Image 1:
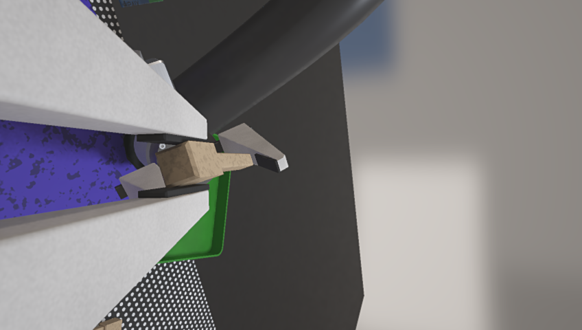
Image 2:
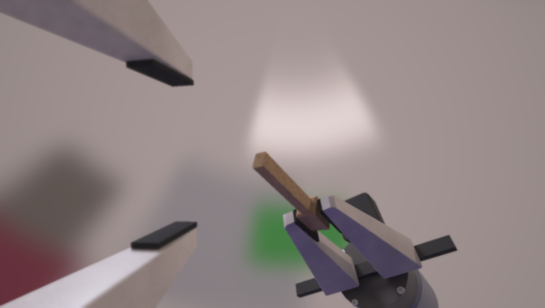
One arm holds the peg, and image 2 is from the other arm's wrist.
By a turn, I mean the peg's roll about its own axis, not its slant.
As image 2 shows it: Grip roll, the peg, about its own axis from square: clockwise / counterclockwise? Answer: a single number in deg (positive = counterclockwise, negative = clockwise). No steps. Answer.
-17
